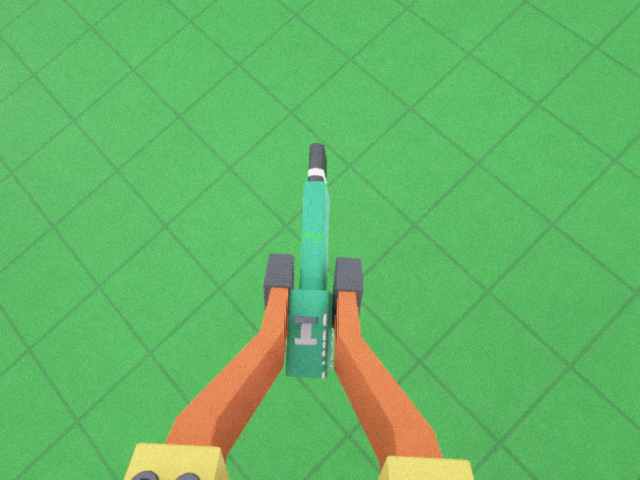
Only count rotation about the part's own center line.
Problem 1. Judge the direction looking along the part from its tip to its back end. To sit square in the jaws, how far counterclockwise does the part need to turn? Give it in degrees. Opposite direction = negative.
+7
